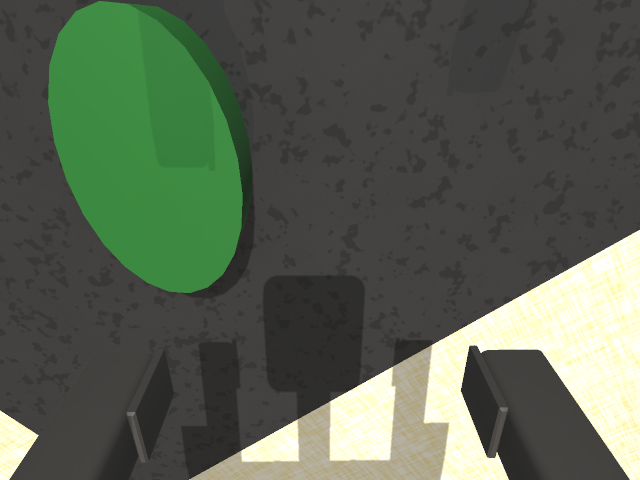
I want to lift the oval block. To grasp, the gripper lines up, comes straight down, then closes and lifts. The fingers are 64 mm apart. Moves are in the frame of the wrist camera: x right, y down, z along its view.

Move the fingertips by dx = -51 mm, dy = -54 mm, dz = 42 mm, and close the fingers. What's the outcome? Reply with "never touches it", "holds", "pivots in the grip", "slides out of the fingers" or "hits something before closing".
holds

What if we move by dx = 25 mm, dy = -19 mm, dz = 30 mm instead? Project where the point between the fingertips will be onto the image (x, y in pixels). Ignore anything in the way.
[405, 273]

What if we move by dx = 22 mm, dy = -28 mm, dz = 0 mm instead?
[420, 241]

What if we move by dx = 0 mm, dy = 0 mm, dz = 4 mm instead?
[317, 364]

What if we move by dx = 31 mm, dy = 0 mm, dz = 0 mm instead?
[458, 369]

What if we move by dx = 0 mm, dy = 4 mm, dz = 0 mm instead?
[317, 387]

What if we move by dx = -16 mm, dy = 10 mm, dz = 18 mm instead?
[255, 388]
